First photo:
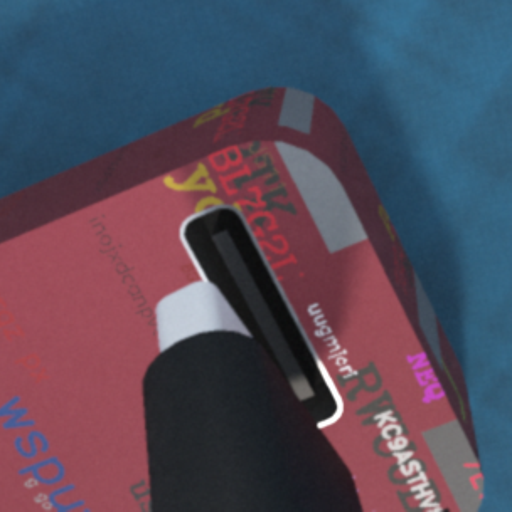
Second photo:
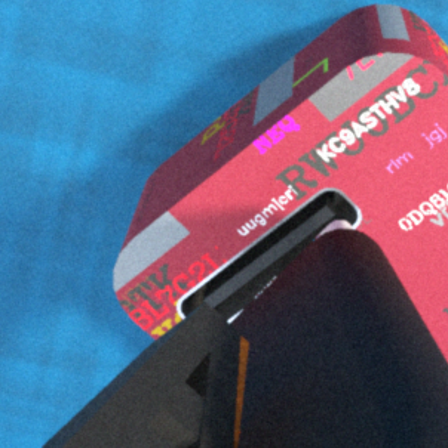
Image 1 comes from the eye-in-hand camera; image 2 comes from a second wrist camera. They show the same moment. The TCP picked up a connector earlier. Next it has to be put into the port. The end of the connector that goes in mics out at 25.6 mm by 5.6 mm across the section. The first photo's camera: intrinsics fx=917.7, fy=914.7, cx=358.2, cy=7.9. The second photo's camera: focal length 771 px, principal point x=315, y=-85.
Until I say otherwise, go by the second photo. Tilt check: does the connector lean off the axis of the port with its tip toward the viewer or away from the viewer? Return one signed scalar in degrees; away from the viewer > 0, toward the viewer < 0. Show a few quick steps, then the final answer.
If it were straight, the connector would be seen about 41° from end-on
It's seen about 23° from end-on
Its rear end leans 41 - 23 = 18° toward the viewer, so its tip points away from the viewer
Answer: 18
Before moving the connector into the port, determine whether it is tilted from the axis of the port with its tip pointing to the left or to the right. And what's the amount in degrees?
left, 5 deg
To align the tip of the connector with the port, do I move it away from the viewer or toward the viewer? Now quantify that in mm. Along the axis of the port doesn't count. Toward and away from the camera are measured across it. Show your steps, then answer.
The second photo: tip at x=274, y=312, port at x=267, y=262
The first photo: tip at x=243, y=375, port at x=263, y=322
Let g be the gap along the axis, d the offset away from the second photo's camera, and s the offset to the right in the second photo
s ≈ 1.2 mm
In the second photo it looks 5.1 mm out along the axis: 0.62 g + 0.78 d - 0.01 s = 5.1
In the first photo it looks -1.0 mm across the axis (right is positive): -0.98 d - 0.2 s = -1.0
Solving: g = 7.3 mm, d = 0.8 mm
Answer: toward, 0.8 mm
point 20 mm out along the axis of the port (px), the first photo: x=237, y=468
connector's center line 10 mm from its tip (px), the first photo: x=261, y=468
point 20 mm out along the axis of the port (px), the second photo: x=255, y=402
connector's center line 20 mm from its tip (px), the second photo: x=289, y=411
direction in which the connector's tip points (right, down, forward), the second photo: [-0.12, 0.07, 0.99]
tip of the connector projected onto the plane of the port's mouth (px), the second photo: x=277, y=268
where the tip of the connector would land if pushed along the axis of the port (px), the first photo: x=252, y=329
